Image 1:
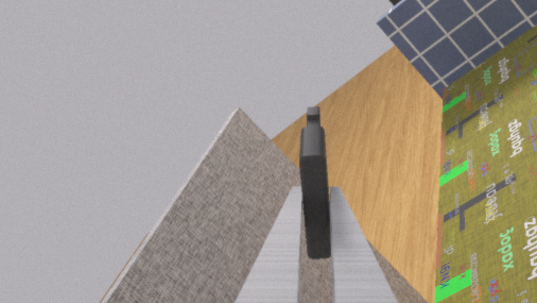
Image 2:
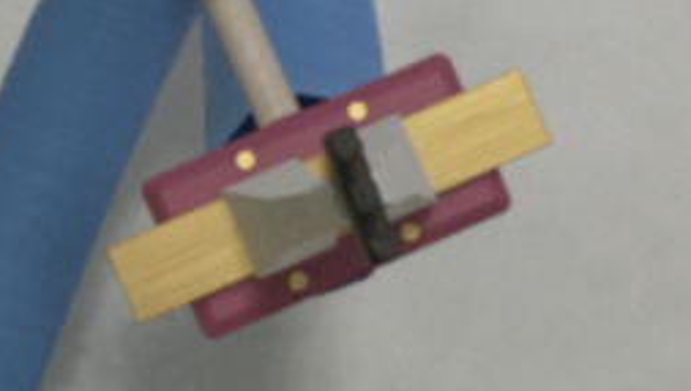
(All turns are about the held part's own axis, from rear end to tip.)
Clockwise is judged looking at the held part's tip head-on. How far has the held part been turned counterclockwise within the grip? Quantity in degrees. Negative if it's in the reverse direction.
-4

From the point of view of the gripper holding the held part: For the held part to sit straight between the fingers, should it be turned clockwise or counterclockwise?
clockwise
